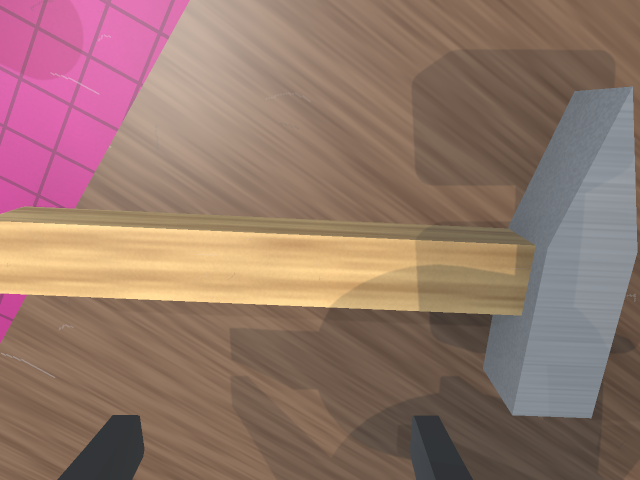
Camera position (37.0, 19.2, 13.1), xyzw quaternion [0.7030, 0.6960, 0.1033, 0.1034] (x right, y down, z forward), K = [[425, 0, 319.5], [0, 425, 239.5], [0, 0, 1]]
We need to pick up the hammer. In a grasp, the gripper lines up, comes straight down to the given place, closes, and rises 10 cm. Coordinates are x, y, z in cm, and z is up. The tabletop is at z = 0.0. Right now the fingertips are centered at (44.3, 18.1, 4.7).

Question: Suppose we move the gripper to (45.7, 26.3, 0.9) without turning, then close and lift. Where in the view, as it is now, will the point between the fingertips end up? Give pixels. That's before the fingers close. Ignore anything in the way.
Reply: (534, 384)

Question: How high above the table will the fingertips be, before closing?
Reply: 0.9 cm

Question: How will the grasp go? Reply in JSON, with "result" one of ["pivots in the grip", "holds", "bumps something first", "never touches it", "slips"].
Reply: {"result": "holds"}
